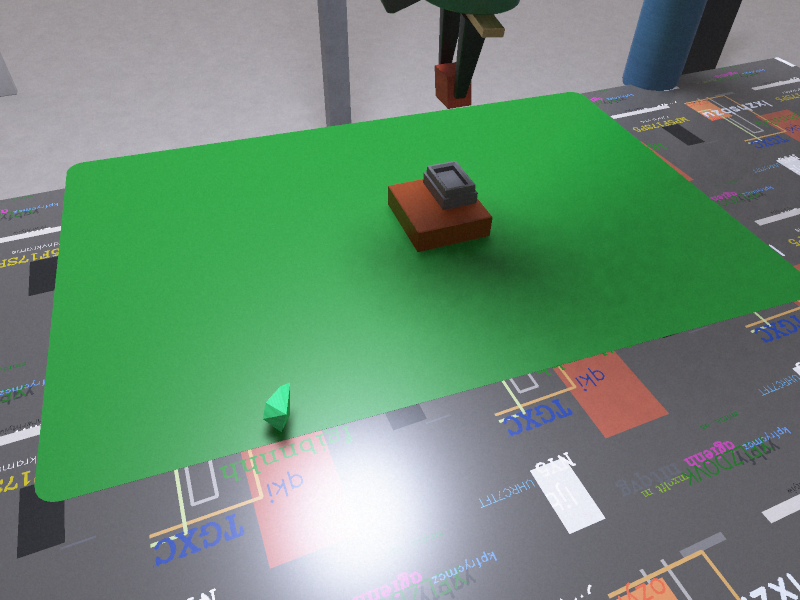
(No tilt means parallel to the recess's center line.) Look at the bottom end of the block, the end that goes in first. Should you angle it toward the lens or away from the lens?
away

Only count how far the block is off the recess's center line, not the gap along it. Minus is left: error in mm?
-3.8 mm

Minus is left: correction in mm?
3.8 mm

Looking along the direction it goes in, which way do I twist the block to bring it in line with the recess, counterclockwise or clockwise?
Twist it 6.2° counterclockwise.

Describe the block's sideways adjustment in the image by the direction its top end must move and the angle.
Right, 5.6°

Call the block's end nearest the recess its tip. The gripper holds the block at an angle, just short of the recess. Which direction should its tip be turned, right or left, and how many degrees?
Left, 5.6 degrees

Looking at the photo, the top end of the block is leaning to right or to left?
left
